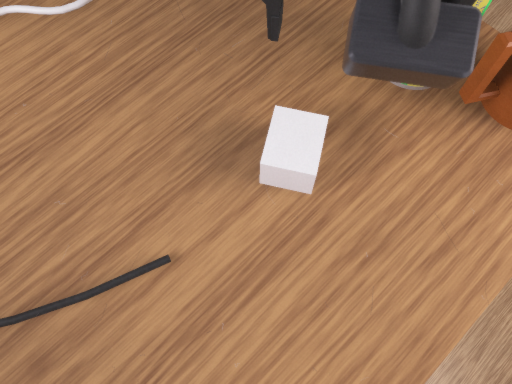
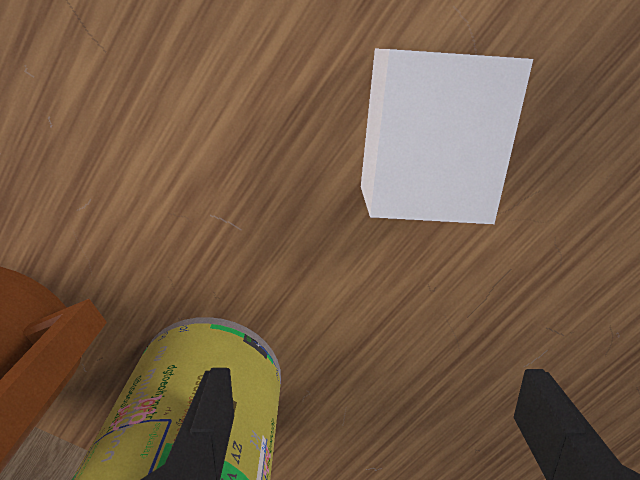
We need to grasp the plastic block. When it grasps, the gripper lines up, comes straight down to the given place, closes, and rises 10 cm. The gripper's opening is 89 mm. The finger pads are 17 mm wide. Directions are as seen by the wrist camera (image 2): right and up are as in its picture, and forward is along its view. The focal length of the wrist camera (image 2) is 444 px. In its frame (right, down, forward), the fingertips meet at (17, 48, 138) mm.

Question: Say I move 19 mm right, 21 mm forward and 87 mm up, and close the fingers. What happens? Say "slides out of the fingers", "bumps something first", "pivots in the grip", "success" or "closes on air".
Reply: success

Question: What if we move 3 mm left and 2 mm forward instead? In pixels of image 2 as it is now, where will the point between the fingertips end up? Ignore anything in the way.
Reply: (367, 391)

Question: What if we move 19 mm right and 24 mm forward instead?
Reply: (419, 370)

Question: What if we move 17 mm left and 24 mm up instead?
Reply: (320, 315)
